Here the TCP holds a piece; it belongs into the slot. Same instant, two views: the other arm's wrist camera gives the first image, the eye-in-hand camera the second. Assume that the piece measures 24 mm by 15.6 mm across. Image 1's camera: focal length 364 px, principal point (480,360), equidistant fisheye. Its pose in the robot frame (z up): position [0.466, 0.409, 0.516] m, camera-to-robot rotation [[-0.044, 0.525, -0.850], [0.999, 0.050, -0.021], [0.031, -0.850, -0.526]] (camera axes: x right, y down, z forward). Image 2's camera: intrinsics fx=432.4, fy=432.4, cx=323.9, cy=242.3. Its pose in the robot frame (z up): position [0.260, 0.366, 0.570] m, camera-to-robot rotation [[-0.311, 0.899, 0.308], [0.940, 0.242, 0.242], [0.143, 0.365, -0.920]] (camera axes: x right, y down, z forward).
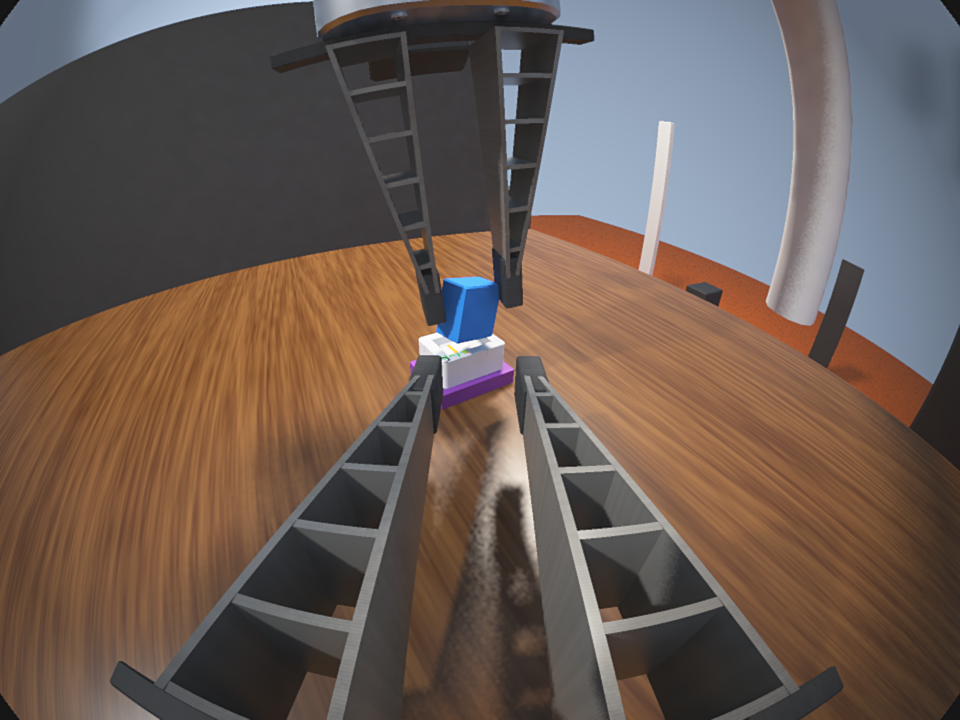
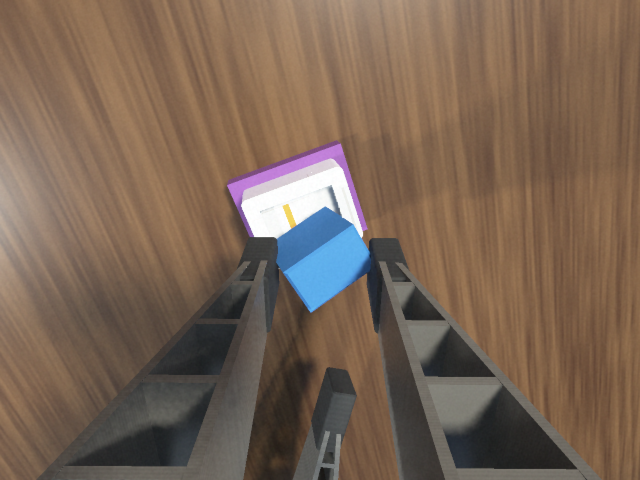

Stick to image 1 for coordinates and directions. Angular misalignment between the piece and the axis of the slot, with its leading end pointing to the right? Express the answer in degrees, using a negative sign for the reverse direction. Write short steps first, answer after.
Leading end at (464,335)
20 mm back along its center line: (470,296)
If it were straight, that would be at (464,297)
The difference has a component of 6.0 px to the right
At about 2.11 px/mm, that's 6.0 / 2.11 = 2.8 mm
Its tail end leans asin(2.8 / 20) = 8° that way, so its leading end points to the left
Final answer: -8

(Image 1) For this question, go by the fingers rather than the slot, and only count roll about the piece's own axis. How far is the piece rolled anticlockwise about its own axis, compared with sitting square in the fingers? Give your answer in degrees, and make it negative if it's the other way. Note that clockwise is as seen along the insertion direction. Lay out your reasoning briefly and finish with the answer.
Across its leading end, its midline runs from (455,330) to (474,340)
Square in the fingers, that would run from (461,330) to (467,341)
So it's rolled about 31° anticlockwise
Final answer: 31

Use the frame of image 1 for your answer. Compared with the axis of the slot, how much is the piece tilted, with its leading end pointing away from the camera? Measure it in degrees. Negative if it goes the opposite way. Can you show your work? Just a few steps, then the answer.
Leading end at (464,335)
20 mm back along its center line: (470,296)
If it were straight, that would be at (464,297)
The difference has a component of 1.8 px further from the camera
At about 0.79 px/mm, that's 1.8 / 0.79 = 2.3 mm
Its tail end leans asin(2.3 / 20) = 7° that way, so its leading end points nearer to the camera
Final answer: -7

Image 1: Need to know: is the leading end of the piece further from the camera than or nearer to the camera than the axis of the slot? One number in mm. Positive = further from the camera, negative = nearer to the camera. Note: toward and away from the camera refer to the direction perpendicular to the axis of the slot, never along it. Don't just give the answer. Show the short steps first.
Image 1: leading end at (464,335), slot at (461,340)
Image 2: leading end at (306,243), slot at (304,221)
Let g be the gap along the axis, d the offset away from image 1's camera, and s the offset to the right in image 1
s ≈ 1.5 mm
In image 1 it looks 2.5 mm out along the axis: 0.88 g + 0.48 d = 2.5
In image 2 it looks 7.5 mm out along the axis: 0.33 g - 0.82 d + 0.46 s = 7.5
Solving: g = 6.0 mm, d = -5.9 mm
Final answer: -5.9

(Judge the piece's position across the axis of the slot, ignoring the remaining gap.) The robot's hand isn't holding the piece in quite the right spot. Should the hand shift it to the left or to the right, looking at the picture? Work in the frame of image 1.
It should shift it to the left.

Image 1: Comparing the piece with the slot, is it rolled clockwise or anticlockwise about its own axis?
anticlockwise

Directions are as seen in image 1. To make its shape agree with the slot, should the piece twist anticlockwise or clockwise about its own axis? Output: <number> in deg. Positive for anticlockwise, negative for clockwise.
-11

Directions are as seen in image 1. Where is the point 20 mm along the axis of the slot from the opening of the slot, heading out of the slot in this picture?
(461,304)

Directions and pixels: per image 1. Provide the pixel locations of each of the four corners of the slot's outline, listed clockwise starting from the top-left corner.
(430,339), (473,327), (492,341), (447,355)

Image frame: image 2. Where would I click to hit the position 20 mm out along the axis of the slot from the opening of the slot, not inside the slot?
(311,241)

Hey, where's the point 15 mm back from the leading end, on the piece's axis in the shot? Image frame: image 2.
(319,256)

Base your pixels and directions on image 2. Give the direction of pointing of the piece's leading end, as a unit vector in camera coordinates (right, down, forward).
[-0.30, -0.28, 0.91]

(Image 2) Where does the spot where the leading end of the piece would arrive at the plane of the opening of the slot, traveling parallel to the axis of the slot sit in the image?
(304,237)

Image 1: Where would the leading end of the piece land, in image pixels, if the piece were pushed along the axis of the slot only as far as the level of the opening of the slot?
(464,346)
